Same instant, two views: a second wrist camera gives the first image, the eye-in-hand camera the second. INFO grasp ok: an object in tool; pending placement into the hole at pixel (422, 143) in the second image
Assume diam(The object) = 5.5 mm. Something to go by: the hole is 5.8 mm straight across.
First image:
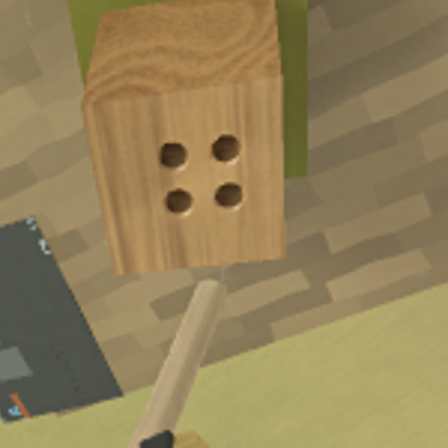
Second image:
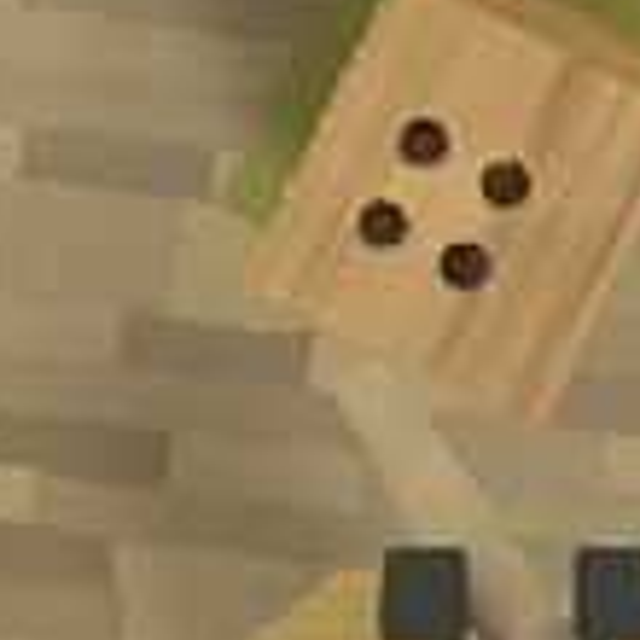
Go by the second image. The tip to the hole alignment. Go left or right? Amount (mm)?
3 mm right

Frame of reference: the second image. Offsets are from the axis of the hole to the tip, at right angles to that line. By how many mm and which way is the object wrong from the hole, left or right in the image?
3 mm left

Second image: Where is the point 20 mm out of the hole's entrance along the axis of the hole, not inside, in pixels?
(415, 188)

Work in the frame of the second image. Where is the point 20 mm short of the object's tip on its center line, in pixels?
(434, 494)

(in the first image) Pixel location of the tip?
(212, 291)

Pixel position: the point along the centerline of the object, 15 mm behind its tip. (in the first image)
(184, 358)

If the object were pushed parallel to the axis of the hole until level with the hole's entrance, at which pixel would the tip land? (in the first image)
(214, 149)

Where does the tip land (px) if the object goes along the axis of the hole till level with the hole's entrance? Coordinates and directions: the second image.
(396, 237)

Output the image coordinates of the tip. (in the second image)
(368, 392)

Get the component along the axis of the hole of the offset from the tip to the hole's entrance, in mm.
47

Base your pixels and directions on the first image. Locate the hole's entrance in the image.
(229, 197)

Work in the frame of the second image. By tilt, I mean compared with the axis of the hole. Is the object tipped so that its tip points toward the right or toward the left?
Its tip points toward the left.

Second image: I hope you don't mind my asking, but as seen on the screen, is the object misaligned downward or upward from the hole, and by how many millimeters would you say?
Downward, 11 mm

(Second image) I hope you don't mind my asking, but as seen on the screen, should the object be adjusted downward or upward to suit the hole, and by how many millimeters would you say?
Upward, 11 mm

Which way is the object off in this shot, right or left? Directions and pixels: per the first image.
It's off to the left.
